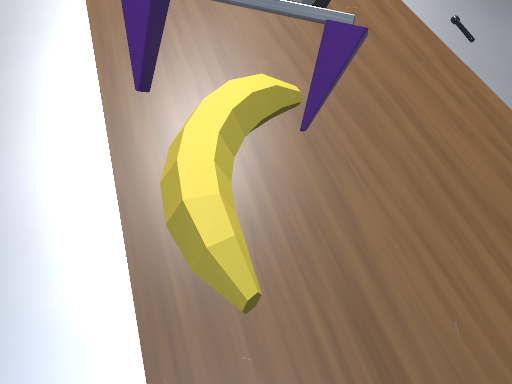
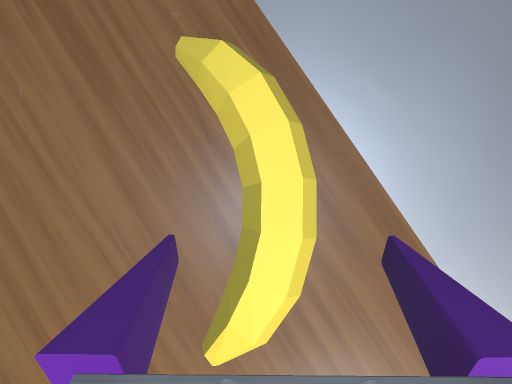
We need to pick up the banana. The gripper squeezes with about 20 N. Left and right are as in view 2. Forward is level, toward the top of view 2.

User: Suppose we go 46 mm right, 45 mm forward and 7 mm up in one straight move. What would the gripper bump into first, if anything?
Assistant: The banana
